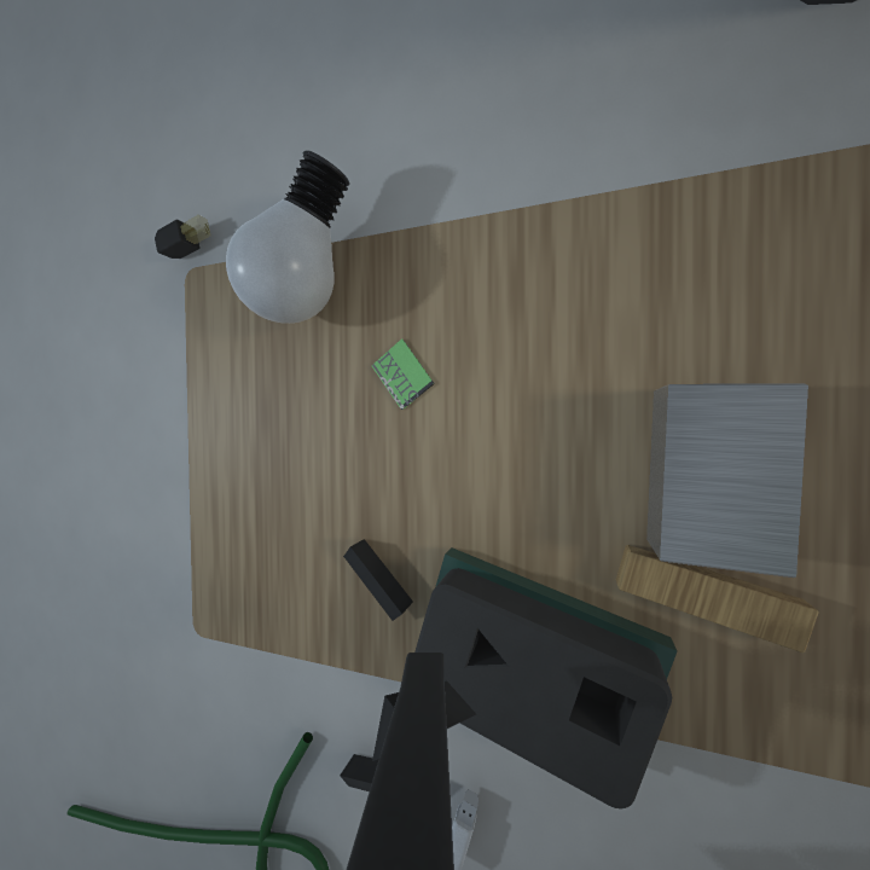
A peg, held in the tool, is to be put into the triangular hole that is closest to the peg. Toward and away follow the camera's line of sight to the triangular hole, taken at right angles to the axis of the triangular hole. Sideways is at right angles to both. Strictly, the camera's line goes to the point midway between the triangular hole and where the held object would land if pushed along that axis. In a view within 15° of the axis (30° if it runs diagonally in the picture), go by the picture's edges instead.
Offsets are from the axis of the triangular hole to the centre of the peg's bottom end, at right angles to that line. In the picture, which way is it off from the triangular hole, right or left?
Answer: left
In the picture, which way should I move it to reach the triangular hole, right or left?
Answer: right
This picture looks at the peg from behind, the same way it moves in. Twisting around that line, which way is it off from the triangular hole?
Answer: Counterclockwise.
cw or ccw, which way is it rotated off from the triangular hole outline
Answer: ccw
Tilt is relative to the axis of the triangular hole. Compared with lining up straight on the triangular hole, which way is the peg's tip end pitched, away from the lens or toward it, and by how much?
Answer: Away from the lens, 23°
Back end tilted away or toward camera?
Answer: toward
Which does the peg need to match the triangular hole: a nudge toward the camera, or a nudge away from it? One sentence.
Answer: It needs a nudge toward the camera.
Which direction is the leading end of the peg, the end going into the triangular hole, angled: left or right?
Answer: right
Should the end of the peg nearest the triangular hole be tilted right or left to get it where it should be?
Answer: left
